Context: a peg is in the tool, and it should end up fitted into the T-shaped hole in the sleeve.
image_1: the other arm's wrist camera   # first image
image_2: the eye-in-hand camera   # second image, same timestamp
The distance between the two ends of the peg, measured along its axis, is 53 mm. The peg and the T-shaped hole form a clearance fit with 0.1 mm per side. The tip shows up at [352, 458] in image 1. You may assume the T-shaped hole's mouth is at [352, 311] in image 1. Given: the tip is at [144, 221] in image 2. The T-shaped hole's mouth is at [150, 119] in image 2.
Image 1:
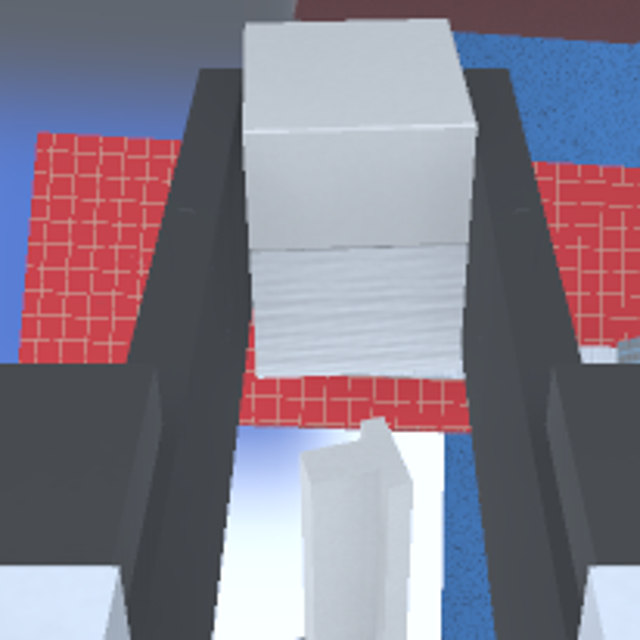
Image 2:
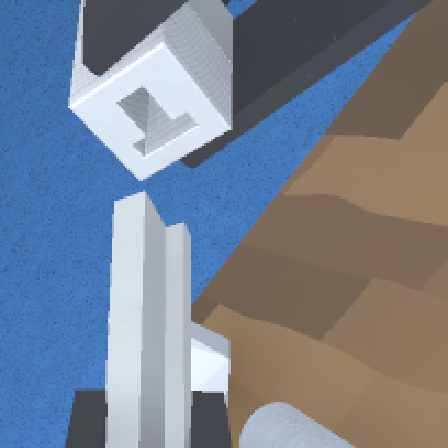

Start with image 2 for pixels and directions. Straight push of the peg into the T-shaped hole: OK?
No. Roll the peg 13° anticlockwise, as seen from its back end. Then guide it straight in.
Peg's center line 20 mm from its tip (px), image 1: [351, 577]
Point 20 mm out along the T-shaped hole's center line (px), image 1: [351, 449]
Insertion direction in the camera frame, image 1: [0.00, -0.80, -0.60]
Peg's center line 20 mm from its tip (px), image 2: [142, 328]
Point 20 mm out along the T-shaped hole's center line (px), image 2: [144, 214]
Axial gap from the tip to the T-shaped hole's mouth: 21.3 mm
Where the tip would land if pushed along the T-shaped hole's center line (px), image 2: [151, 119]
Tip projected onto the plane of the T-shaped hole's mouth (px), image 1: [352, 311]
